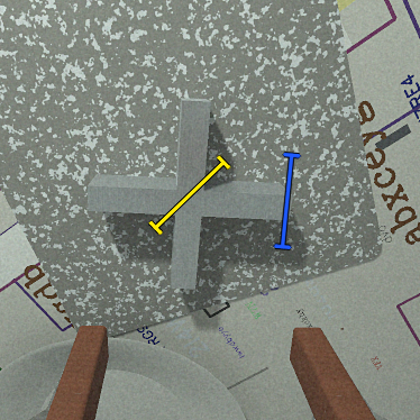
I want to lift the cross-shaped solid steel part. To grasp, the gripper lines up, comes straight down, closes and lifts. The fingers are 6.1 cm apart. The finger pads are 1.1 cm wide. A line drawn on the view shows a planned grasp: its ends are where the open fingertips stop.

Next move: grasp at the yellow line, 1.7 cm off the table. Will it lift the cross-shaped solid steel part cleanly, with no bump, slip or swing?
Yes
